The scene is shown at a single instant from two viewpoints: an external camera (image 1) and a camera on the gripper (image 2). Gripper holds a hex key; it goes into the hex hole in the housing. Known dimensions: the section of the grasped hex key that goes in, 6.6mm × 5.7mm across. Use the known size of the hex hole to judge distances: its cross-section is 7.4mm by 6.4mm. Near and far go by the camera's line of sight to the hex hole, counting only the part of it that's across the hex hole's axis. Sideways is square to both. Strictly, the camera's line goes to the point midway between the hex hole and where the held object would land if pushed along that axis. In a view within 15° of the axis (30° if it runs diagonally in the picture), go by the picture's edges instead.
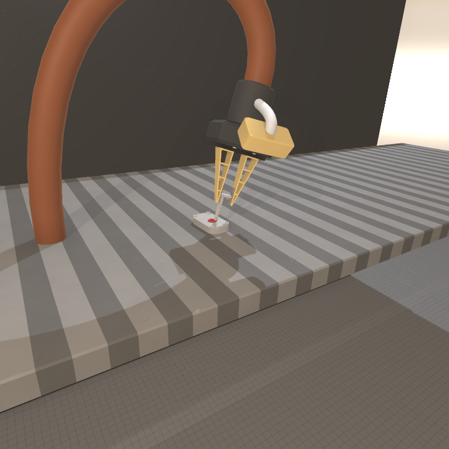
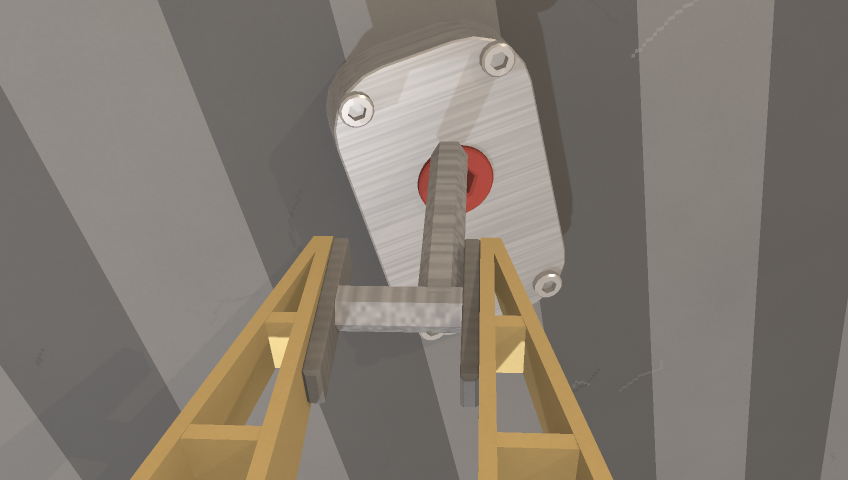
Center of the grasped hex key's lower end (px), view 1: (215, 220)
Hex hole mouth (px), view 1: (212, 220)
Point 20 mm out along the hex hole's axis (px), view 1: (212, 208)
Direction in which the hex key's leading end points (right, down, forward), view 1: [-0.27, 0.94, 0.19]
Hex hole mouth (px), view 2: (457, 183)
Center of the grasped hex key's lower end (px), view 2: (449, 153)
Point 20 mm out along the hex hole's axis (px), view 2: (489, 240)
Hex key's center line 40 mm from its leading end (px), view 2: (439, 308)
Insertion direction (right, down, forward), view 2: [-0.24, -0.54, 0.81]
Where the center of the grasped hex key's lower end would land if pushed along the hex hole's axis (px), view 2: (445, 147)
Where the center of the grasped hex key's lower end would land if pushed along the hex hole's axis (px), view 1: (215, 221)
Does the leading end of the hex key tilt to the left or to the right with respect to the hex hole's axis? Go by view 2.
Right
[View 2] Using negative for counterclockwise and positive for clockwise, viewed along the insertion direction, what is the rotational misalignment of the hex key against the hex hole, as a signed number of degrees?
+13°
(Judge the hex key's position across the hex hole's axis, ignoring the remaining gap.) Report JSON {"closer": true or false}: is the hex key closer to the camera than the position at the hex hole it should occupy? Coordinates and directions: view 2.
{"closer": true}
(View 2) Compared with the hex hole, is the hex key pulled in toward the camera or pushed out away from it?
Pulled in
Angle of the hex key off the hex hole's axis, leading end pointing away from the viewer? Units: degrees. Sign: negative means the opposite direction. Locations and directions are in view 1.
-11
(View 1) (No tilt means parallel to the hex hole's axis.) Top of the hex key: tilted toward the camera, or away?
Away
